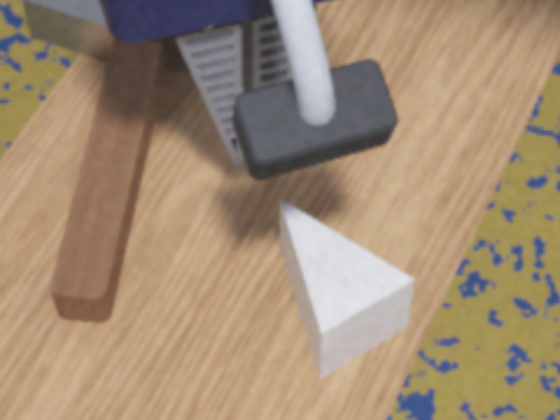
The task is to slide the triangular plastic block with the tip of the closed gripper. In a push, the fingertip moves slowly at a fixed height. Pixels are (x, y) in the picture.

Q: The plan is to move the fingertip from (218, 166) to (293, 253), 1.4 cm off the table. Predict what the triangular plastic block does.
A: It slides along with almost no turn.
